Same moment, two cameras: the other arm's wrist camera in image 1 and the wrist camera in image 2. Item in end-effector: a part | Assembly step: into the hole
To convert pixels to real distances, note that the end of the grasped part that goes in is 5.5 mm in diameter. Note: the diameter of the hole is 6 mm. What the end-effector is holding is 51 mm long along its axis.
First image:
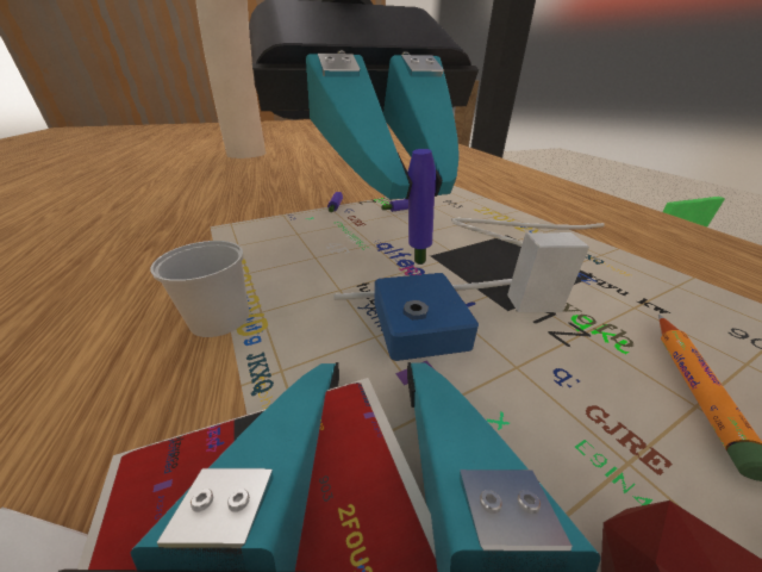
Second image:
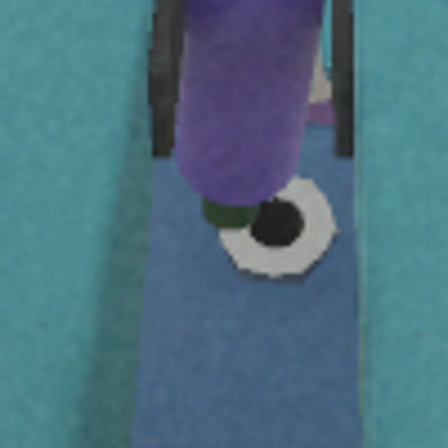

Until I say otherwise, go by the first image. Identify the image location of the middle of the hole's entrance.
(415, 307)

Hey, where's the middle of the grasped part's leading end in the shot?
(420, 262)

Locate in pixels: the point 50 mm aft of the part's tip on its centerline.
(422, 155)

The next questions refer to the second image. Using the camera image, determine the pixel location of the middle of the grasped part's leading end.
(229, 209)

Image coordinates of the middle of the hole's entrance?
(275, 223)

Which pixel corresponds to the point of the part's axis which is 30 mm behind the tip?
(250, 36)

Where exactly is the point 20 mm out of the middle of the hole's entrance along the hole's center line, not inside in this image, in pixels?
(271, 139)

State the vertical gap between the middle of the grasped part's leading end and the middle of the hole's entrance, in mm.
20.9 mm

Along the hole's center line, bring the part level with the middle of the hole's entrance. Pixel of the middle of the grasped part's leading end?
(237, 291)

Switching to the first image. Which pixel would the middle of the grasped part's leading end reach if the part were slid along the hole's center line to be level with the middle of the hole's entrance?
(417, 297)

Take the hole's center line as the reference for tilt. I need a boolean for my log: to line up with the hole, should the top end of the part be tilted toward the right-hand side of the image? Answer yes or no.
yes

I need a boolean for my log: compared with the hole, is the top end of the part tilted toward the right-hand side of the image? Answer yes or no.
no

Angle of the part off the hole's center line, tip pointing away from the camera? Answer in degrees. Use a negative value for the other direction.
6

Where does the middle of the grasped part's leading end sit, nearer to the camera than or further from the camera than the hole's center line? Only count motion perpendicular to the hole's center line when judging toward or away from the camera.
Further

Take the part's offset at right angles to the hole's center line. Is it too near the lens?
No

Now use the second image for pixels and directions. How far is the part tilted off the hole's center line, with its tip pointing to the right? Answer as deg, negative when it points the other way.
-6
